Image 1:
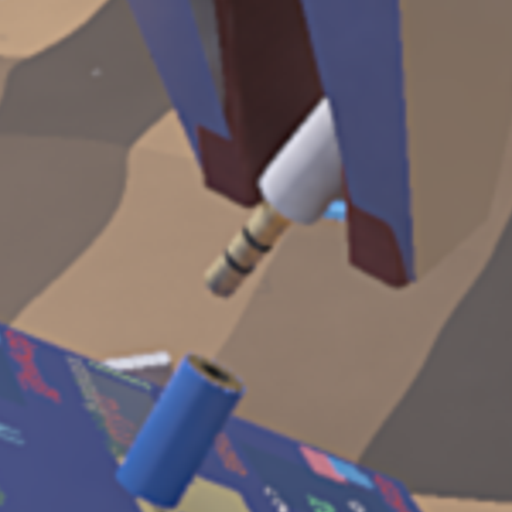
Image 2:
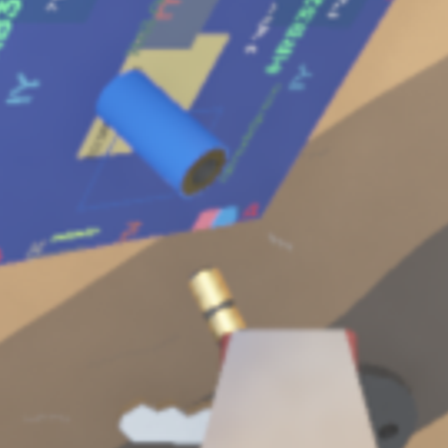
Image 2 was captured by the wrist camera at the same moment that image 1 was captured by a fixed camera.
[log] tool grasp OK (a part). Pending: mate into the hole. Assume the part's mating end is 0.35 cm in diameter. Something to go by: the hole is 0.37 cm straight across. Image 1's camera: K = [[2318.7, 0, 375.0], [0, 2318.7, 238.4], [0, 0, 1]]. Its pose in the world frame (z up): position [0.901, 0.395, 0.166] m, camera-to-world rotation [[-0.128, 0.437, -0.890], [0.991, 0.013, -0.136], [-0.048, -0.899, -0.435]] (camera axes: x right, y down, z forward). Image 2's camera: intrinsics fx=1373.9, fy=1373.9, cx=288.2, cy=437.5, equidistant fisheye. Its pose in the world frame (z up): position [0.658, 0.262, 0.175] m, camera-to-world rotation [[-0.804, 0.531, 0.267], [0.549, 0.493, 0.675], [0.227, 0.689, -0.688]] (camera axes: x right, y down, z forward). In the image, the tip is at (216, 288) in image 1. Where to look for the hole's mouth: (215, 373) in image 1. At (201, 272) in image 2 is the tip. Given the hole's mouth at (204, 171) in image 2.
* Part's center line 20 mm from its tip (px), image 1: (324, 157)
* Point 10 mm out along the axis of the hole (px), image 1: (261, 294)
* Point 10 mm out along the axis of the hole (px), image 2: (263, 226)
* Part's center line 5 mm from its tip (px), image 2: (220, 313)
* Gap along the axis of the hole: 10 mm
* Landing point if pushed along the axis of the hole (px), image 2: (141, 213)
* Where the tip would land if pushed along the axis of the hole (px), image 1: (167, 371)
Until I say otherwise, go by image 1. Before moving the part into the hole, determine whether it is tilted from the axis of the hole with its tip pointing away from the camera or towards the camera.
Away
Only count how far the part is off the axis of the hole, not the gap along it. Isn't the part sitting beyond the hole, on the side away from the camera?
No
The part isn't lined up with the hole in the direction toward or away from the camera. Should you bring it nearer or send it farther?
Farther
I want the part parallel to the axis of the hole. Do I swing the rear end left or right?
Left
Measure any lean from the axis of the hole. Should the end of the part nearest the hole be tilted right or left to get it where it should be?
right
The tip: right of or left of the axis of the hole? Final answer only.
Left
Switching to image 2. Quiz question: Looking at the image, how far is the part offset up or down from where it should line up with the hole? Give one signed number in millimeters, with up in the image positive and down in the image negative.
-8 mm
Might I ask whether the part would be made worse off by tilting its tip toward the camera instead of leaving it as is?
Yes
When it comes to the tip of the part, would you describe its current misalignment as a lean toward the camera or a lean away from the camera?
Toward
